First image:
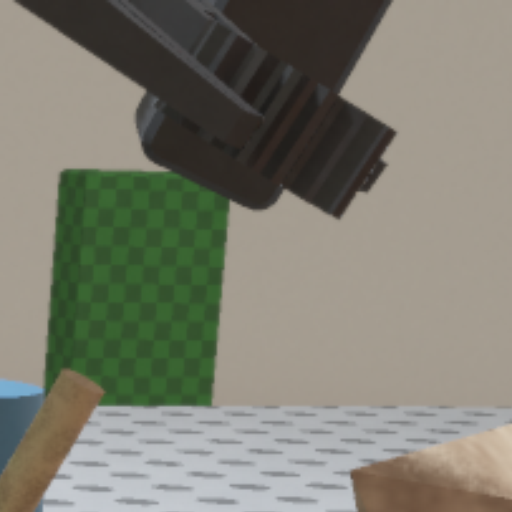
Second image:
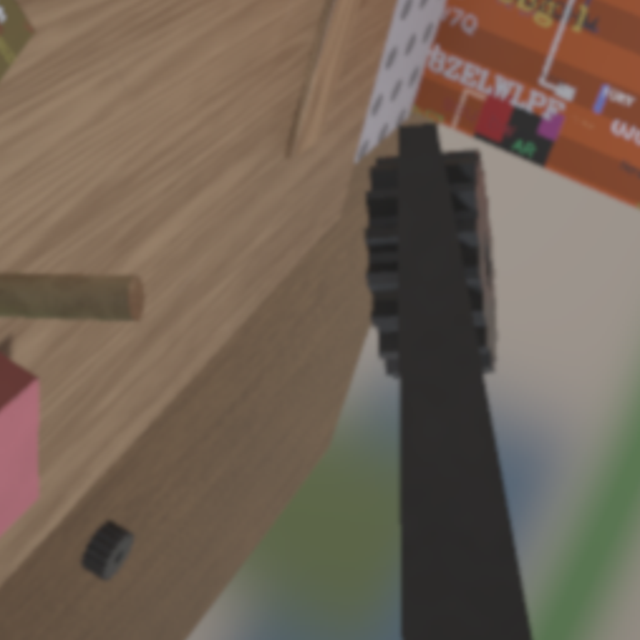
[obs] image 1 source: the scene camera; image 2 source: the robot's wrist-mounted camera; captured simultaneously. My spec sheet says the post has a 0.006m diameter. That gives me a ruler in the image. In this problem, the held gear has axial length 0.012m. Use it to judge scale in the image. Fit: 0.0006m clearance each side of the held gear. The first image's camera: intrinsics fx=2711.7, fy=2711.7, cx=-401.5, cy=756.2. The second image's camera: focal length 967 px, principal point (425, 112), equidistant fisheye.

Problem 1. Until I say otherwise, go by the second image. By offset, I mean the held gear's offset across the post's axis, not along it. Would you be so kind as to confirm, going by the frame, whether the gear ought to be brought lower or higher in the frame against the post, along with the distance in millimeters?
Lower, 4 mm

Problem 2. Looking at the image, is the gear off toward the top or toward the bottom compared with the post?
It's off toward the top of the image.

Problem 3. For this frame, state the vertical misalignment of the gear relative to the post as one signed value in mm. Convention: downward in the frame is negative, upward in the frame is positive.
+4 mm

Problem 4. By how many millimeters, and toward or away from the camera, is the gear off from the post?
3 mm toward the camera.

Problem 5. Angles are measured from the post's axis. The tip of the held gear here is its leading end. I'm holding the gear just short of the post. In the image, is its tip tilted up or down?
Down

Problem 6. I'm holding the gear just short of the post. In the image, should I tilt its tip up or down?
Up

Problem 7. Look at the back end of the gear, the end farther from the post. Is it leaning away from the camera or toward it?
Toward it

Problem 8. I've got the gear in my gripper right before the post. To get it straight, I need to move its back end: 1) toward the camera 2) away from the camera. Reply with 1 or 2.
2

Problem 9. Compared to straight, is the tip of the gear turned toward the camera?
No
